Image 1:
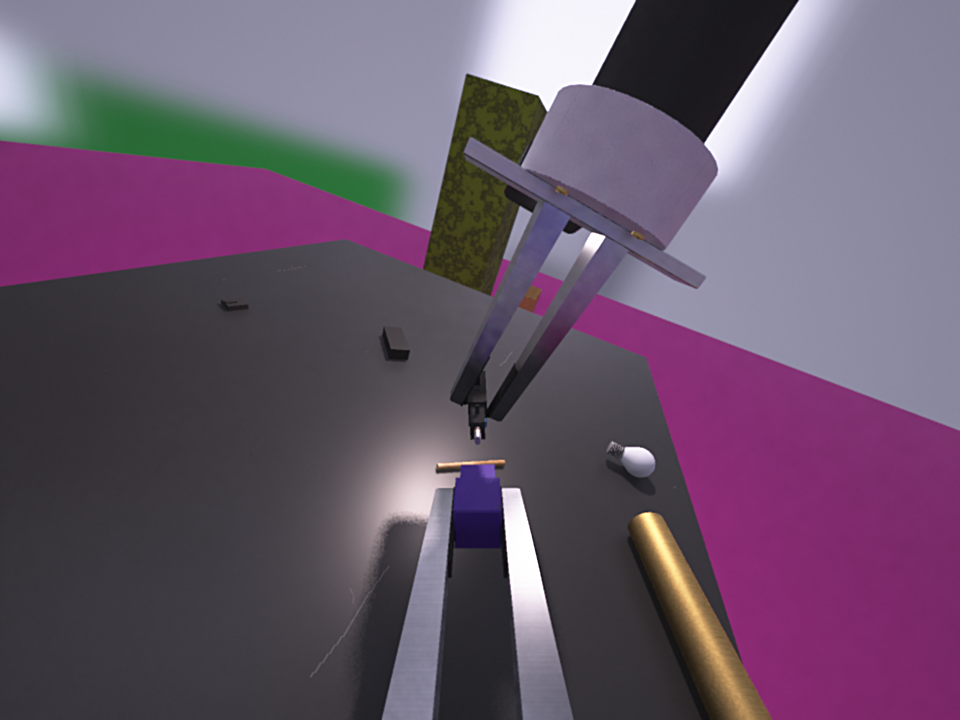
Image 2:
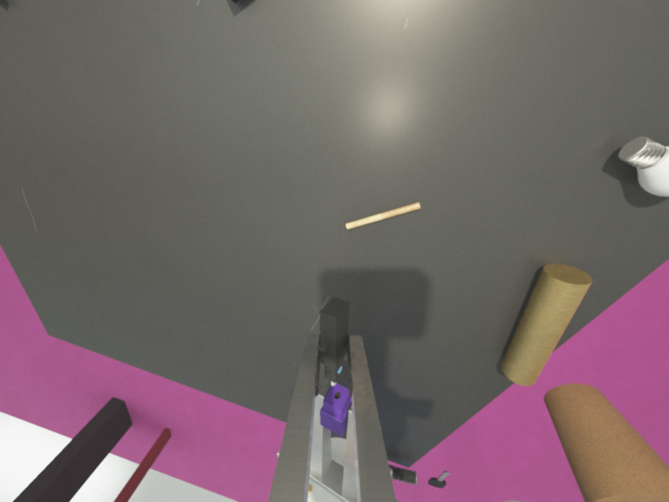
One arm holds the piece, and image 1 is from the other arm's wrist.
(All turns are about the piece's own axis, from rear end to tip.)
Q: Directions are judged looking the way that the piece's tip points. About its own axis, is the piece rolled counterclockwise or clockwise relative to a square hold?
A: Clockwise

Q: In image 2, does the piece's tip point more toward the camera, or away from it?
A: Away

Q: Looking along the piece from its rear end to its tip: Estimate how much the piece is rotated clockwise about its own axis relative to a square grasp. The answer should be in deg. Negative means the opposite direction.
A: 28
